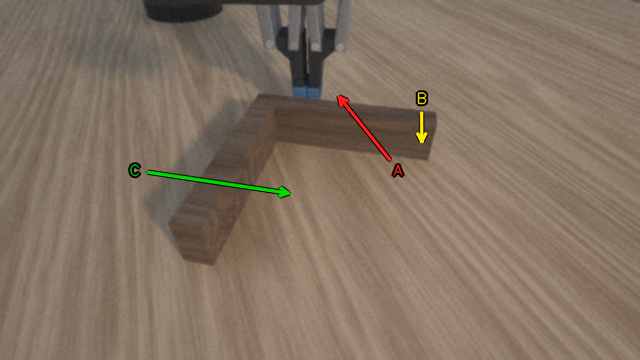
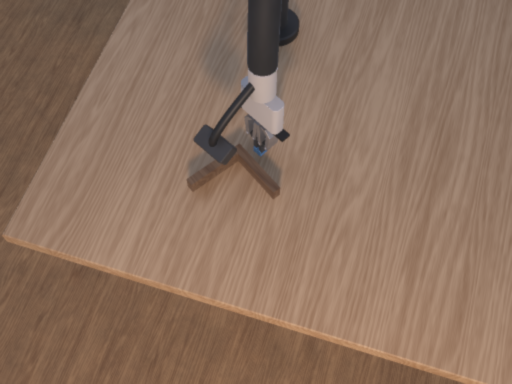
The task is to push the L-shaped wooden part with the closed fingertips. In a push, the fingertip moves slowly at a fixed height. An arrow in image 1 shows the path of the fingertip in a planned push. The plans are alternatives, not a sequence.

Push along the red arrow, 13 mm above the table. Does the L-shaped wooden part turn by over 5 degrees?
Yes

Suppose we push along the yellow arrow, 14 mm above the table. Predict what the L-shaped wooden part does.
It slides, and turns clockwise by about 15° (seen from above).
